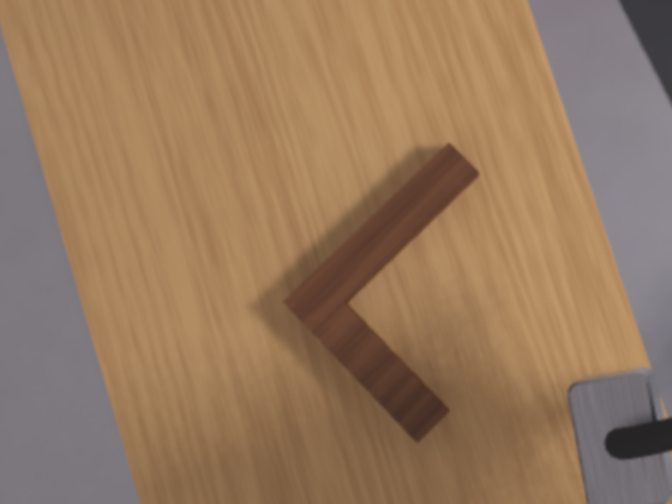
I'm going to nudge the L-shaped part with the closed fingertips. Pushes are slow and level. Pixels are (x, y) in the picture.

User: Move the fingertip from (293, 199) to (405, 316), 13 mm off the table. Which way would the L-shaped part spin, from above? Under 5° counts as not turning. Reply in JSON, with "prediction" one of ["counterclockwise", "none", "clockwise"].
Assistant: {"prediction": "none"}
